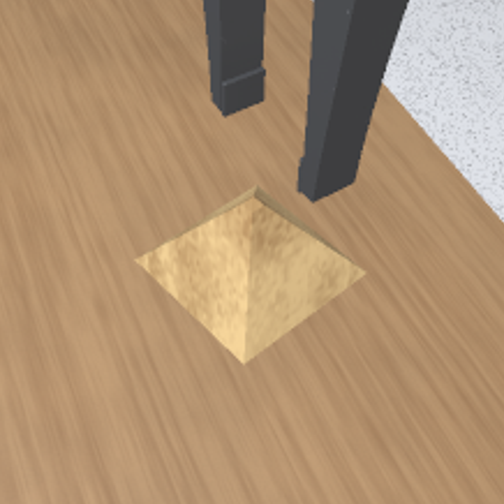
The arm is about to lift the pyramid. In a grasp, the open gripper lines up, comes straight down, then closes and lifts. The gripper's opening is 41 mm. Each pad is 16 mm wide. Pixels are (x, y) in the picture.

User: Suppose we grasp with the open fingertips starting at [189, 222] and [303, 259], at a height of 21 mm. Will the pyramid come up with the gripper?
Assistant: No.
